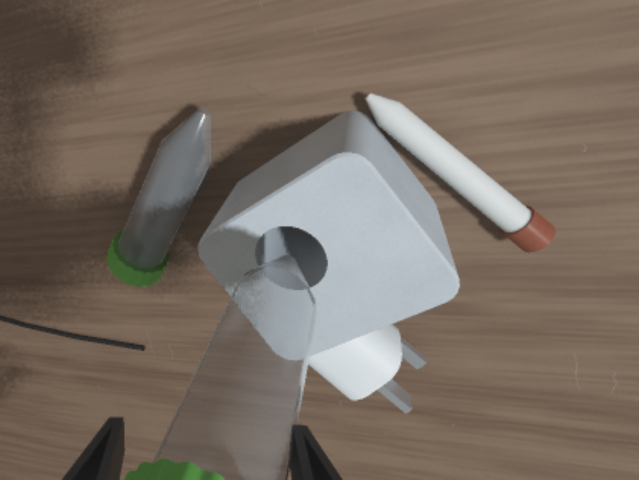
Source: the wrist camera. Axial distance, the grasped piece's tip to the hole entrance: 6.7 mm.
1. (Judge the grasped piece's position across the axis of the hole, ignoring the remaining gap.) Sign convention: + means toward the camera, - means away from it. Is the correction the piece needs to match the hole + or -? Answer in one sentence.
The correction is -.
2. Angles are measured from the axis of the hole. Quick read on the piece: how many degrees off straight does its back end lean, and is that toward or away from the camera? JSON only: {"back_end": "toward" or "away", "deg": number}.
{"back_end": "toward", "deg": 2}
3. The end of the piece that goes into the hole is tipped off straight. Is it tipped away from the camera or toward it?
away
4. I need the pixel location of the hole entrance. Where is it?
(290, 258)
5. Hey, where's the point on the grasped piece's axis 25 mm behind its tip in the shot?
(273, 306)
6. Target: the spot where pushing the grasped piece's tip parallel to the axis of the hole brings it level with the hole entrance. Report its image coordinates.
(290, 252)
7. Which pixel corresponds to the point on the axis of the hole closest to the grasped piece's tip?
(287, 269)
